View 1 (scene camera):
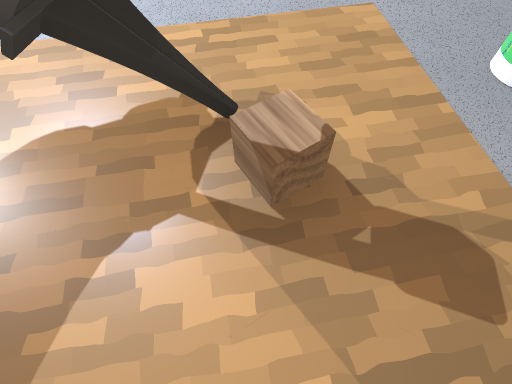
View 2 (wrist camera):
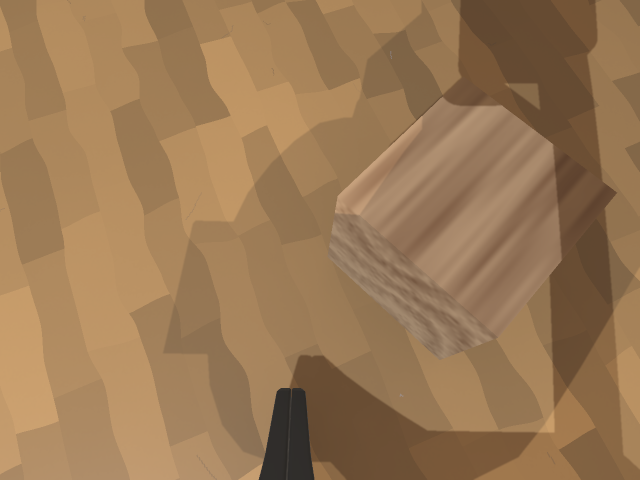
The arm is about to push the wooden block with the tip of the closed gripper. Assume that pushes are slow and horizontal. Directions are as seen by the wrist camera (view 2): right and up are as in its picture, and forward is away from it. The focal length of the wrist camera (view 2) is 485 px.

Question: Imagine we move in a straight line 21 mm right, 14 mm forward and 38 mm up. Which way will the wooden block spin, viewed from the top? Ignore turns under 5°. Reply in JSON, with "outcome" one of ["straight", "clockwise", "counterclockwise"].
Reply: {"outcome": "clockwise"}
